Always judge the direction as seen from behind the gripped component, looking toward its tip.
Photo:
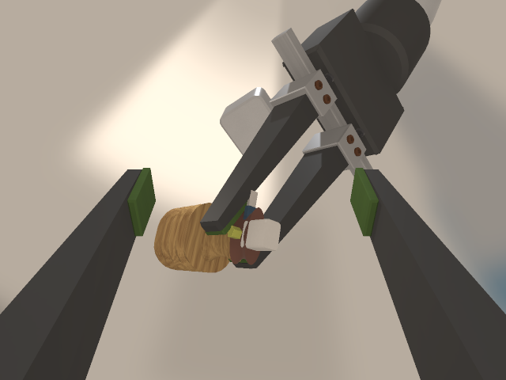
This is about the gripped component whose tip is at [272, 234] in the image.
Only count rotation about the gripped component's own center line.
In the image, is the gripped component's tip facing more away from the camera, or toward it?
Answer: Toward
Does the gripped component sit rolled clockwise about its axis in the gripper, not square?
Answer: Yes
